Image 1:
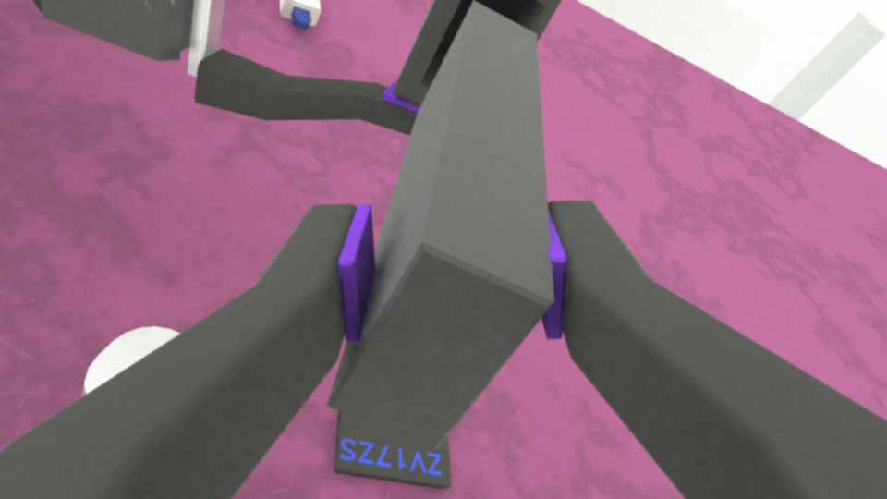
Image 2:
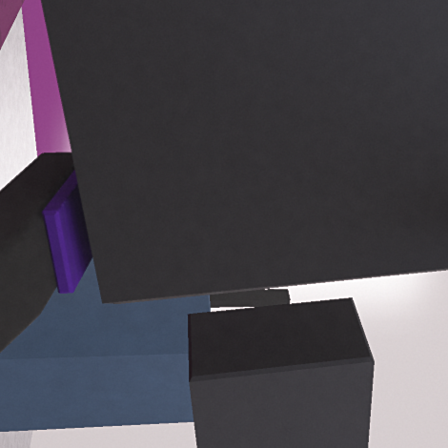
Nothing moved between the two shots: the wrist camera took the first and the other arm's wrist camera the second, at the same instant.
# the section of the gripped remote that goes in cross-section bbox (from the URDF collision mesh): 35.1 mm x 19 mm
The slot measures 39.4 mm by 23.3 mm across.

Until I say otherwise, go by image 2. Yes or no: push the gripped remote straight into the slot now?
Yes. It's lined up and straight, so guide it straight in.

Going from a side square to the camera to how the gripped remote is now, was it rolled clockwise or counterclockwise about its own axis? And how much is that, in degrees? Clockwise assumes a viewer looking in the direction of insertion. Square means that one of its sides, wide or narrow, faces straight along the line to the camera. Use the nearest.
Clockwise, 6°

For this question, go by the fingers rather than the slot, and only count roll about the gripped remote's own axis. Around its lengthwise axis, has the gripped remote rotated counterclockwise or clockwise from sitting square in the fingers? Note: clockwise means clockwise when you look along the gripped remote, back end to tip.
Clockwise
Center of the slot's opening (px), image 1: (480, 46)
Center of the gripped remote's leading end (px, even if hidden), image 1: (474, 73)
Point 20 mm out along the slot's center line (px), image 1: (477, 68)
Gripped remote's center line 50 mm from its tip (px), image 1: (462, 155)
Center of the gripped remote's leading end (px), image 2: (276, 334)
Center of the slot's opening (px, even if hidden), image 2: (272, 230)
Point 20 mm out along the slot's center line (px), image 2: (275, 315)
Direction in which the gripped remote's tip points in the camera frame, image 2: [-0.01, -0.86, -0.51]
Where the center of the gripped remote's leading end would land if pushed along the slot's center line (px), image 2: (273, 231)
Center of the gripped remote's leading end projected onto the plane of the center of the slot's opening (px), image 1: (479, 45)
